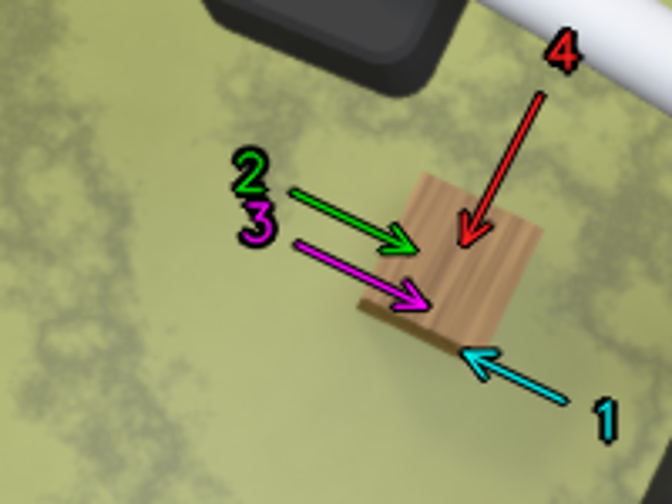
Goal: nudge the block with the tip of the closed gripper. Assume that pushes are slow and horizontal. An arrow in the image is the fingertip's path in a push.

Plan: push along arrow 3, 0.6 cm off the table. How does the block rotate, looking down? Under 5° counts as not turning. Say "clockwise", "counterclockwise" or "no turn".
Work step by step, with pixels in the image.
The push goes from [297, 244] to [424, 306].
In the image, it goes mostly right.
The center of mass is at [448, 269].
The push's line passes below the center of mass.
Pushing right, below the center of mass, turns it counterclockwise.
Answer: counterclockwise
